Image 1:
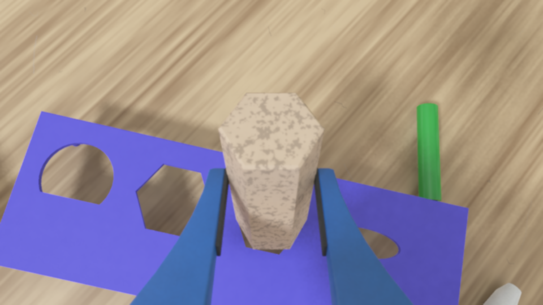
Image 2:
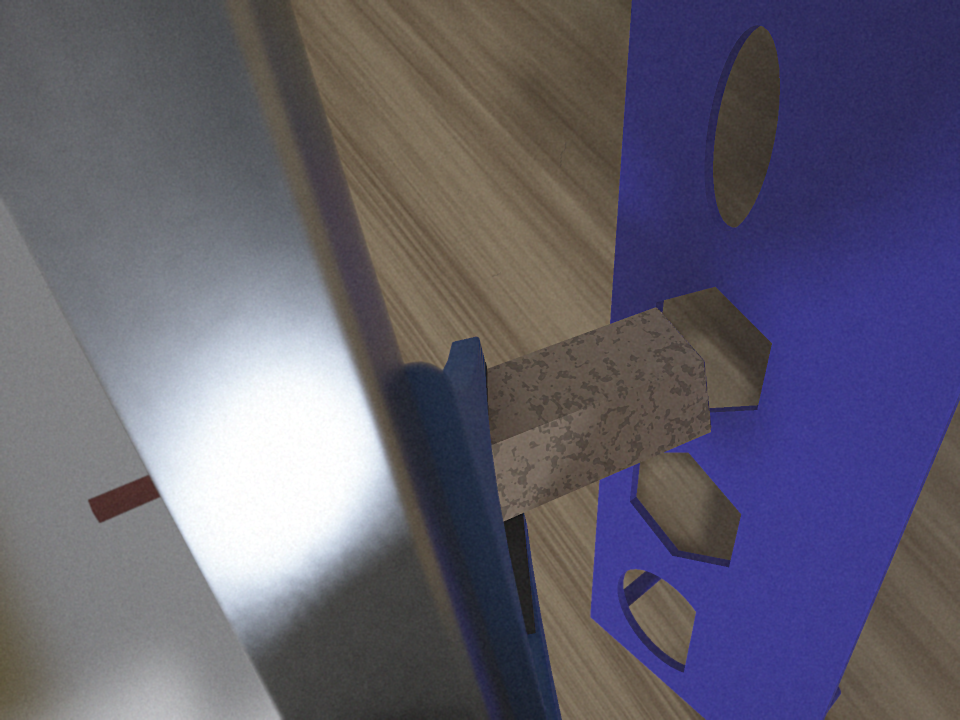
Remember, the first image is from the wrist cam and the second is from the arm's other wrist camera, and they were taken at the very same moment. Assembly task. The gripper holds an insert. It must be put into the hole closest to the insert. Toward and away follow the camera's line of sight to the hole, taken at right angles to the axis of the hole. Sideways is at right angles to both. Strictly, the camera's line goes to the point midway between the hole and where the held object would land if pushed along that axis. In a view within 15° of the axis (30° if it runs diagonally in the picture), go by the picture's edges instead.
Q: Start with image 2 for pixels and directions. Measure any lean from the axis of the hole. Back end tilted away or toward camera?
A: away

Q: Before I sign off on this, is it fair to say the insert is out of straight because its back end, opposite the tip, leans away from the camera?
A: Yes

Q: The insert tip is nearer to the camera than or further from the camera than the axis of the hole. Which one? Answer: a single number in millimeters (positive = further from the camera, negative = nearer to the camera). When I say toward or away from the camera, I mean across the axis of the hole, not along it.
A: 0

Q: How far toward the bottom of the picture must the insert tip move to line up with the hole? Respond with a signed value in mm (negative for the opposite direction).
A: 0

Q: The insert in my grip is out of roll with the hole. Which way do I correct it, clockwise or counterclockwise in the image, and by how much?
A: Clockwise, by 11.6°.

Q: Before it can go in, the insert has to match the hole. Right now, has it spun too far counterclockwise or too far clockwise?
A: counterclockwise
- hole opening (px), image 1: [269, 221]
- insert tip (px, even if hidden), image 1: [271, 219]
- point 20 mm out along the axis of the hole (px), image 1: [272, 218]
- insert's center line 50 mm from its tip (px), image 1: [271, 158]
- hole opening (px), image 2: [704, 353]
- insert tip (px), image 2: [668, 374]
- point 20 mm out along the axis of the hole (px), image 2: [642, 389]
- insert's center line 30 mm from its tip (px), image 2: [530, 428]
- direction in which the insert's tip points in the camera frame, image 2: [0.92, -0.33, 0.22]
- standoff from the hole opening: 12 mm
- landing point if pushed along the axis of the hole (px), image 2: [704, 353]
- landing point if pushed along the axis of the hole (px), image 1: [269, 221]

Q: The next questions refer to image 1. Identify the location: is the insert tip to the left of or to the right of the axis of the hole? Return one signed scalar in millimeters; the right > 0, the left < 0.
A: 0

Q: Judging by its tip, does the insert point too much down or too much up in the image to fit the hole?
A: down
